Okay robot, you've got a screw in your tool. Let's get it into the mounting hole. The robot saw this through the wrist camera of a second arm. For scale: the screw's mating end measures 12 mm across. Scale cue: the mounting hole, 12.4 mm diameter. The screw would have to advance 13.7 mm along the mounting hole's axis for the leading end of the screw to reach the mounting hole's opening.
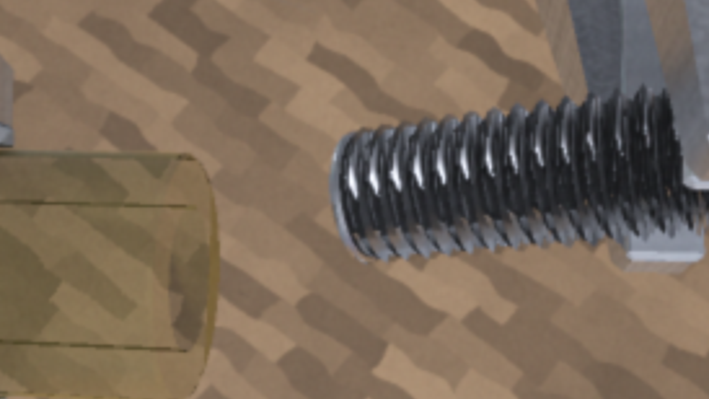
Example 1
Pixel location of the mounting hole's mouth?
(190, 278)
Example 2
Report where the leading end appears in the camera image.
(357, 197)
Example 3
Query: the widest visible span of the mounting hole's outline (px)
146
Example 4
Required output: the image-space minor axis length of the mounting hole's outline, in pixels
40
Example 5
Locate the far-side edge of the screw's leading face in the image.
(383, 198)
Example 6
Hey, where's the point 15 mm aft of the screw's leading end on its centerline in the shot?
(526, 177)
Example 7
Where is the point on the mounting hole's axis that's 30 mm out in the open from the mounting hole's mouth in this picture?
(550, 291)
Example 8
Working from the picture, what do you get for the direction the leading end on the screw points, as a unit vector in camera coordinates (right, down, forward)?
[-0.89, 0.09, 0.45]
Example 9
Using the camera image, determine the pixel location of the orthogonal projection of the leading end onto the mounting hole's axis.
(350, 284)
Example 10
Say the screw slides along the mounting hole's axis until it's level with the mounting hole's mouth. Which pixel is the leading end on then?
(204, 193)
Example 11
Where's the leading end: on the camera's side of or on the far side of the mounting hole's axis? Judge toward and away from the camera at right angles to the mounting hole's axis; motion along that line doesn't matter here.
Far side
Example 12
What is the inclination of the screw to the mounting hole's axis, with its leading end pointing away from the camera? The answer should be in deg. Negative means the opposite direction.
20
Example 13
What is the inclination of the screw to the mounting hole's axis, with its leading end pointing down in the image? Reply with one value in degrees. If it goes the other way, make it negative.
7
